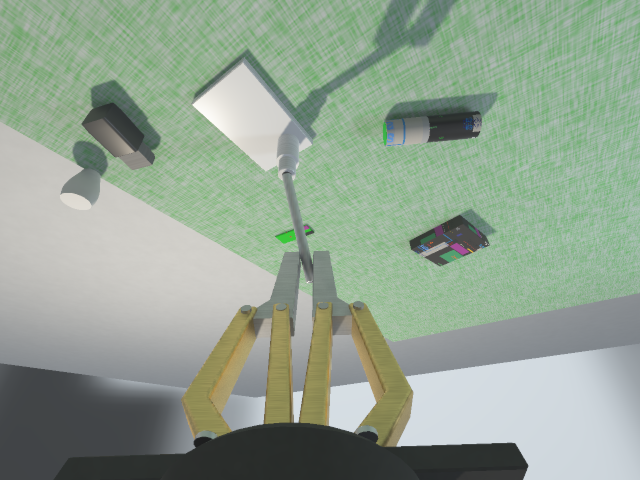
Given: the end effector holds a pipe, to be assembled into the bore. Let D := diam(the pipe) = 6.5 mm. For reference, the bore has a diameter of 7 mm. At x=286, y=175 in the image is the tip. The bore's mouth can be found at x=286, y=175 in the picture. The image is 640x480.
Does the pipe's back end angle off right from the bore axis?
Yes

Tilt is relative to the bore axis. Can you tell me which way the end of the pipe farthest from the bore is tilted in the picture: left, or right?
Right

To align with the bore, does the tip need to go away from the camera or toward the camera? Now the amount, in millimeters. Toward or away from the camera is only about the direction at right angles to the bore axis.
Away, 0.7 mm

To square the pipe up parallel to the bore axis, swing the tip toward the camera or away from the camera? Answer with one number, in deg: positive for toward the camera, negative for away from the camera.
-13

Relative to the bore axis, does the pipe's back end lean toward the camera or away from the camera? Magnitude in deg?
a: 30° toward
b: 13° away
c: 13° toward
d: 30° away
b

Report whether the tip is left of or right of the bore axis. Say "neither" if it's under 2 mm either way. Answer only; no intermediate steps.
neither

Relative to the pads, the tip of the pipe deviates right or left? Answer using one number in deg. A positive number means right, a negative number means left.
-12

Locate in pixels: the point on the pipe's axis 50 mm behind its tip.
x=302, y=242

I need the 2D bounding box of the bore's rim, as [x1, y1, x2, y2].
[281, 171, 291, 179]

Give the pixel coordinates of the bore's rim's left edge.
x=281, y=175

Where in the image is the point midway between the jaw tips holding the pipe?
x=307, y=258

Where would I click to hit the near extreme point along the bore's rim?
x=287, y=171

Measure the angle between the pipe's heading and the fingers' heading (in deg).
48°

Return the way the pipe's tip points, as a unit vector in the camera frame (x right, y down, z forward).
[-0.23, -0.91, 0.33]

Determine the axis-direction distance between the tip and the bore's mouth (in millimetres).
1.2 mm

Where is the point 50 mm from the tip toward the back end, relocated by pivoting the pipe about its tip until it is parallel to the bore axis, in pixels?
x=283, y=235

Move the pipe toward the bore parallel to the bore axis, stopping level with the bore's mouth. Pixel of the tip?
x=286, y=174
